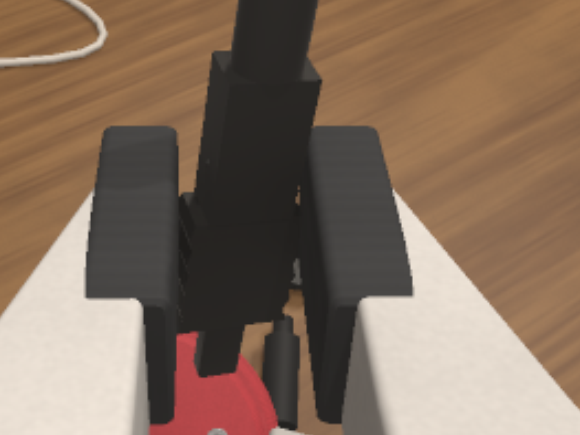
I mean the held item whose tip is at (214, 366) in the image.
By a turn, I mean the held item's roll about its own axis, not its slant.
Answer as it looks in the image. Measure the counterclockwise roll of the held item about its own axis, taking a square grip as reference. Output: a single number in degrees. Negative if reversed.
+15
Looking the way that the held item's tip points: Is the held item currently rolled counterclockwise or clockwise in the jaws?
Counterclockwise
